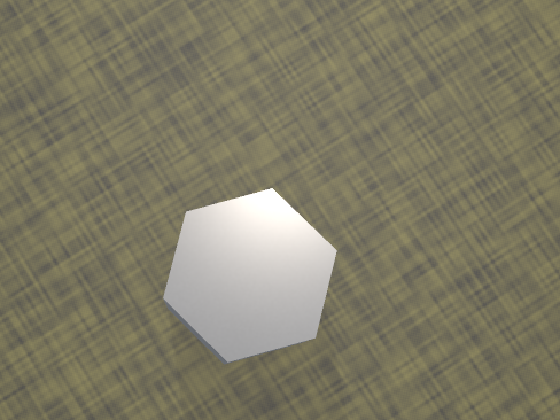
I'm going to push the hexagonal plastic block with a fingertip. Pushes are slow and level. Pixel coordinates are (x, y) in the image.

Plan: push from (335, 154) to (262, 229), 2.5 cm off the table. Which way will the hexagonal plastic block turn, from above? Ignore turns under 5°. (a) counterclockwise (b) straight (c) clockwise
a
